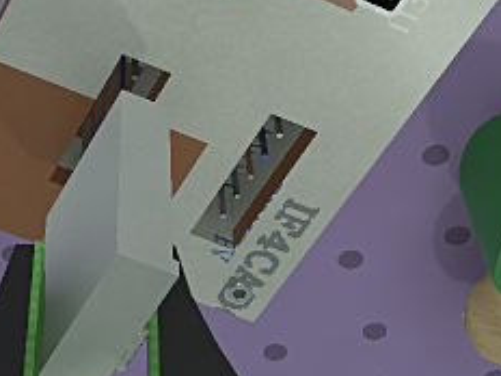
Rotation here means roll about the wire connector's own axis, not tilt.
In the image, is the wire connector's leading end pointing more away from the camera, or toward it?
away
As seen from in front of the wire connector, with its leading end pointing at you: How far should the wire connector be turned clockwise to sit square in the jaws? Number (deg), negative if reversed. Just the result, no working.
25
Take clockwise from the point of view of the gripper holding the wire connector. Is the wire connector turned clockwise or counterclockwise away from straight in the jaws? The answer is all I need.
clockwise
